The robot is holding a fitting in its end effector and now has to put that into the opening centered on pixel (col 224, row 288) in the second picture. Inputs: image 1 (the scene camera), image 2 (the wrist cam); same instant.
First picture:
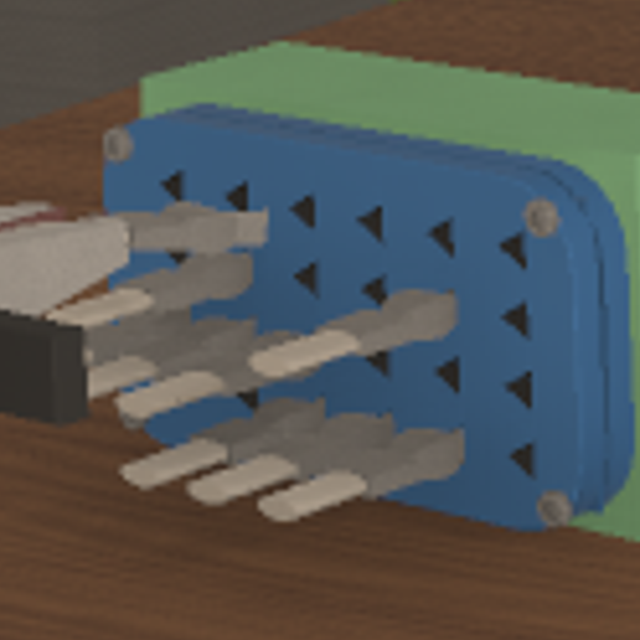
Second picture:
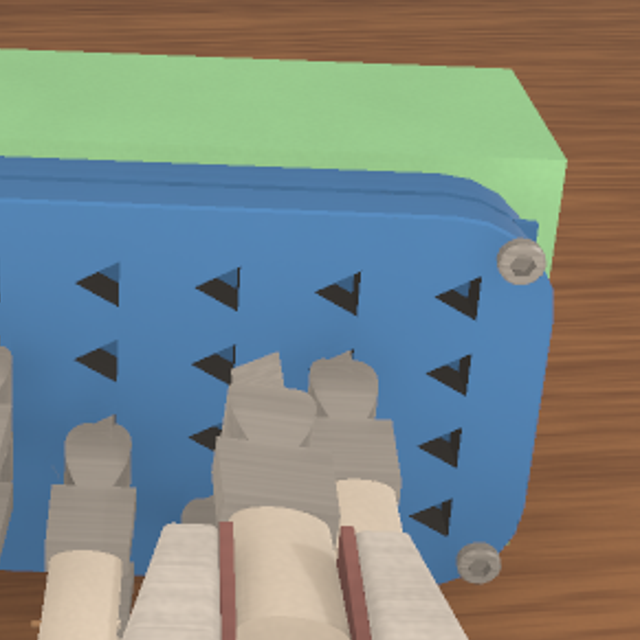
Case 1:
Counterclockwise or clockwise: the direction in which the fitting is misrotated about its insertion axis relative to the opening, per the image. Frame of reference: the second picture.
clockwise
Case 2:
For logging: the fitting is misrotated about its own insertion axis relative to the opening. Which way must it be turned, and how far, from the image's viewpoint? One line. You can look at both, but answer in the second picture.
counterclockwise 5 degrees
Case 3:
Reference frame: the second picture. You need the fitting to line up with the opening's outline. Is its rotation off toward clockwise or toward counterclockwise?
It's off toward clockwise.
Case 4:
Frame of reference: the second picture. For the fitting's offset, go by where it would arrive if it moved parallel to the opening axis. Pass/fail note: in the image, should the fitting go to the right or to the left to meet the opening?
To the left
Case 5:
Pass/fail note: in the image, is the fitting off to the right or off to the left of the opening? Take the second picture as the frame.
Off to the right
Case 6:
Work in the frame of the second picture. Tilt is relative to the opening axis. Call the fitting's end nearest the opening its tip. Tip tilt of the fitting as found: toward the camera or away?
As found, the tip is tilted 10° away from the camera.
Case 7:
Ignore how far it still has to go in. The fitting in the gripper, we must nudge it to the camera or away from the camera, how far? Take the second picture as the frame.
Away from the camera, 6.1 mm.
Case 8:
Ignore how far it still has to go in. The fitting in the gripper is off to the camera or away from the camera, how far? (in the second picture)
To the camera, 6.1 mm.
